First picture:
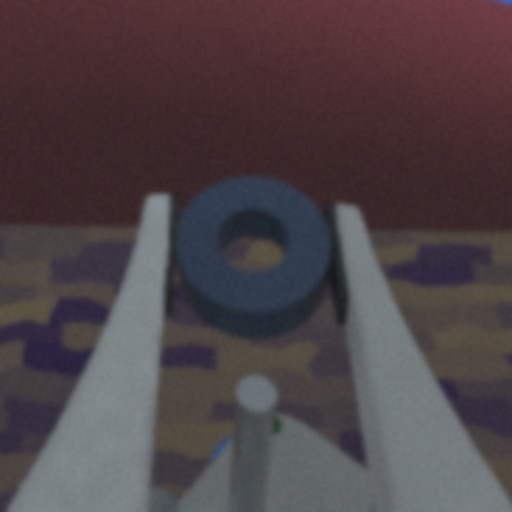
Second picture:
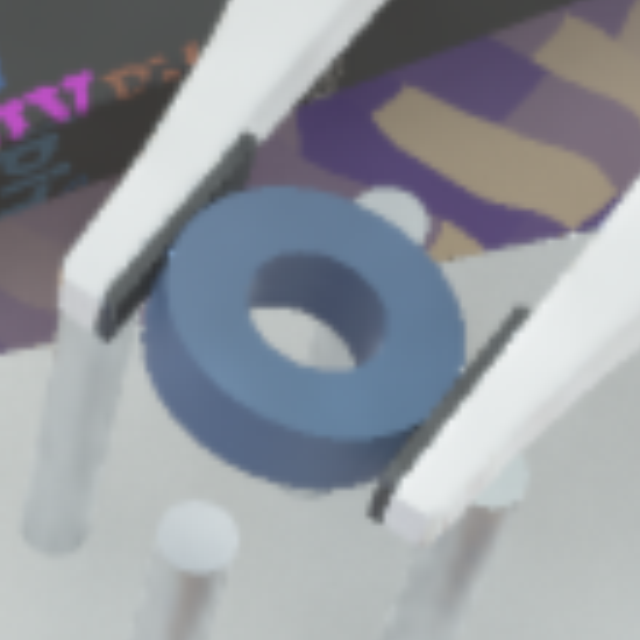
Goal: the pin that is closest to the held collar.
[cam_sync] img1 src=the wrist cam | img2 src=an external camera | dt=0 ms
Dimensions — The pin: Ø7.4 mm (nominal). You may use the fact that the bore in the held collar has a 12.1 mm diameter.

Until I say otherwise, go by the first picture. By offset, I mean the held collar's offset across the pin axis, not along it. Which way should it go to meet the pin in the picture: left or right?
Right
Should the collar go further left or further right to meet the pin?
right
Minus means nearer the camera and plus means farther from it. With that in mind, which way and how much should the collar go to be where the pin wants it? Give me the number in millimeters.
+2 mm
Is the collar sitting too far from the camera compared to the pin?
No
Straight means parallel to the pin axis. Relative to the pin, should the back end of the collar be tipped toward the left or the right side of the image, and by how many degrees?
Toward the right side, 3 degrees
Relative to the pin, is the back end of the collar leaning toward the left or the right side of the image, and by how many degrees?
Toward the left side, 3 degrees
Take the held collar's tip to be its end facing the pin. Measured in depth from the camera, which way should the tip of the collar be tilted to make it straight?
Toward the camera
